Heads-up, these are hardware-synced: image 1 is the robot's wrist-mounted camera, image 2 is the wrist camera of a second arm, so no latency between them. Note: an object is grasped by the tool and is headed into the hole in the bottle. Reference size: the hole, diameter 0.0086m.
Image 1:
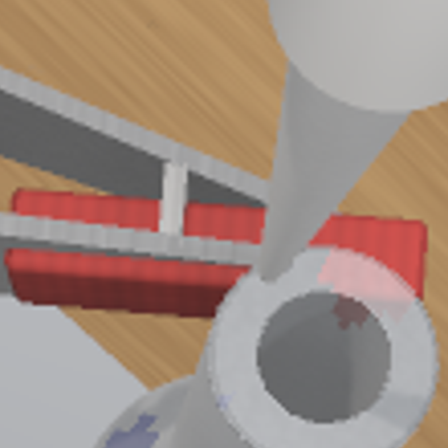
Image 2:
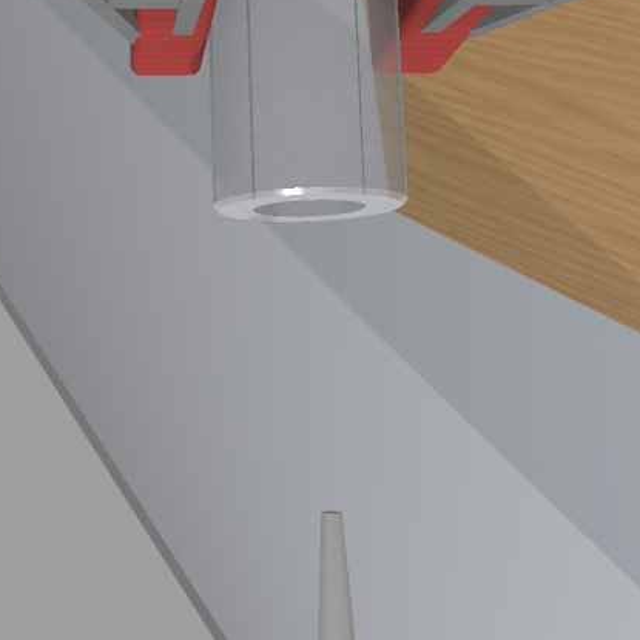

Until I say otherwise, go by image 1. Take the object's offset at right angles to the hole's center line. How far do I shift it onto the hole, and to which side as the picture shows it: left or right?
6 mm to the right
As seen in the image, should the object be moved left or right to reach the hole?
Right
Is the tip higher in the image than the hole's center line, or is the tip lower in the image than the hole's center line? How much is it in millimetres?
0 mm
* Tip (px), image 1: (270, 270)
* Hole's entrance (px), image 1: (324, 357)
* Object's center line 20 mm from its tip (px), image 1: (312, 173)
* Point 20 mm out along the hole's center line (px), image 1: (366, 283)
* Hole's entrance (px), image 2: (308, 208)
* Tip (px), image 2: (331, 512)
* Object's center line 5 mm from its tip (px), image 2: (334, 587)
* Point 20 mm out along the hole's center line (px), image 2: (318, 474)
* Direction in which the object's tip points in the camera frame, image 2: [-0.01, -0.99, 0.14]
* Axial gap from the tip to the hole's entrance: 22 mm
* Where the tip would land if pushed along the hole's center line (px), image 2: (319, 196)
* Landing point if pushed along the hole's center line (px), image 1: (235, 353)
